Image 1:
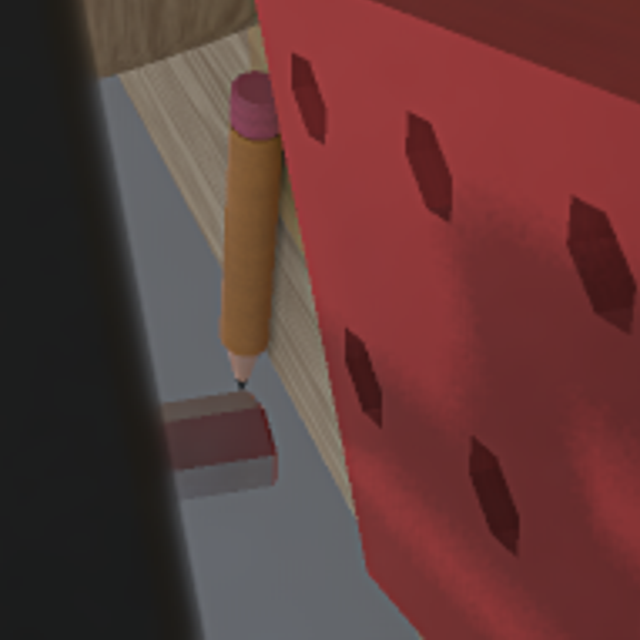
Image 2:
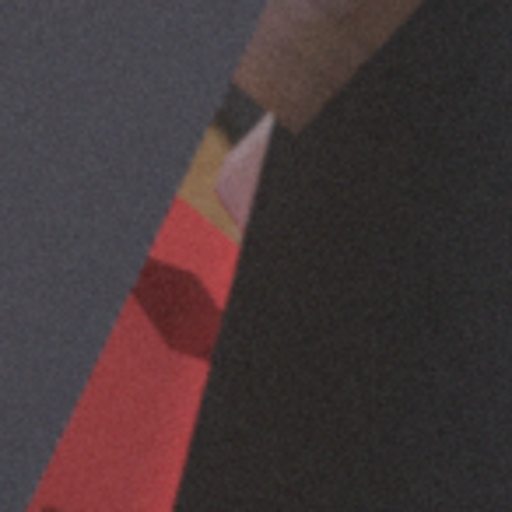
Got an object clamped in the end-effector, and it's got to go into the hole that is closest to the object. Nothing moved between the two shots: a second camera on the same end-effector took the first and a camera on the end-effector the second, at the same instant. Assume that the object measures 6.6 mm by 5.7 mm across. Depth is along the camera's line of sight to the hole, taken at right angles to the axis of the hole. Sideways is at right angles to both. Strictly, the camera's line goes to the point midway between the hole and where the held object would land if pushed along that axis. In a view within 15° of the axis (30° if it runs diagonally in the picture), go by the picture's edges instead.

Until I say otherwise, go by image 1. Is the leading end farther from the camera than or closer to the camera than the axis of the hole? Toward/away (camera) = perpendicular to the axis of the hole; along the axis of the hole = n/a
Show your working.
Image 1: leading end at (265, 436), hole at (363, 377)
Image 2: leading end at (255, 213), hole at (183, 310)
Let g be the gap along the axis, d the offset away from image 1's camera, and s the offset downward in image 1
s ≈ 2.7 mm
In image 1 it looks 7.8 mm out along the axis: 0.96 g + 0.27 d = 7.8
In image 2 it looks -0.7 mm across the axis (right is positive): -0.58 d - 0.81 s = -0.7
Solving: g = 8.8 mm, d = -2.6 mm
Answer: Closer
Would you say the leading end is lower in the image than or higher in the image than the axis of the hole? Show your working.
Leading end at (265, 436), hole at (363, 377)
Gap along the axis ≈ 8.8 mm
Pushed straight in, it lands at (384, 414)
Its miss has a component of 40.4 px down in the image
Scale that way ≈ 14.96 px/mm
Offset = 40.4 / 14.96 = 2.7 mm
Answer: Lower
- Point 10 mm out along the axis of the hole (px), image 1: (230, 402)
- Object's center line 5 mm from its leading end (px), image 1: (196, 447)
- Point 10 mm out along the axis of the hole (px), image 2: (303, 184)
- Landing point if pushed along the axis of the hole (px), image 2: (147, 326)
